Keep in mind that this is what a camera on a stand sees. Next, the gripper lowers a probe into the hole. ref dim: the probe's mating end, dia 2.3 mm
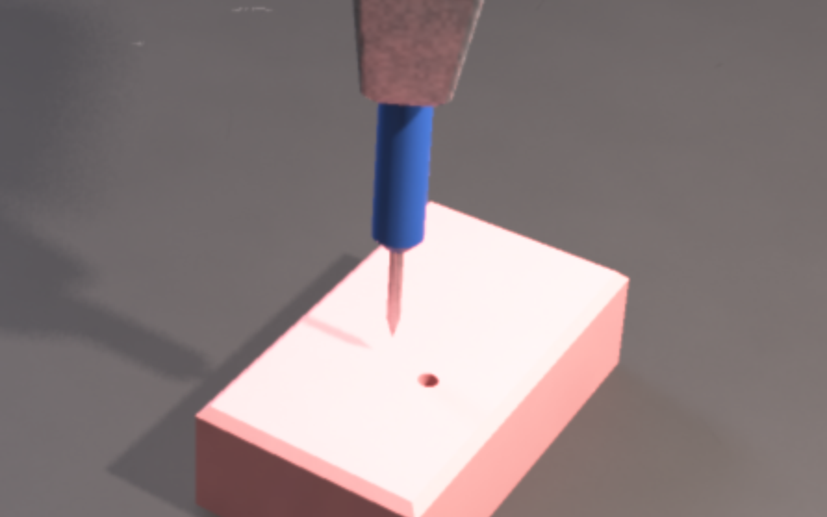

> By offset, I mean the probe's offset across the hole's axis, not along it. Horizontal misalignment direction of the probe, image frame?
left
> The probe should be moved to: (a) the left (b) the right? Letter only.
b
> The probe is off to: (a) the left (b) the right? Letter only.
a
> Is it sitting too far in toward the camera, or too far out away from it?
Too far out away from it
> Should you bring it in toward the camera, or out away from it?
In toward the camera
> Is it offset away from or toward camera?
Away
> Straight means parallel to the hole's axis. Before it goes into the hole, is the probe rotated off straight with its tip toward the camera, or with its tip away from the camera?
It's rotated with its tip toward the camera.
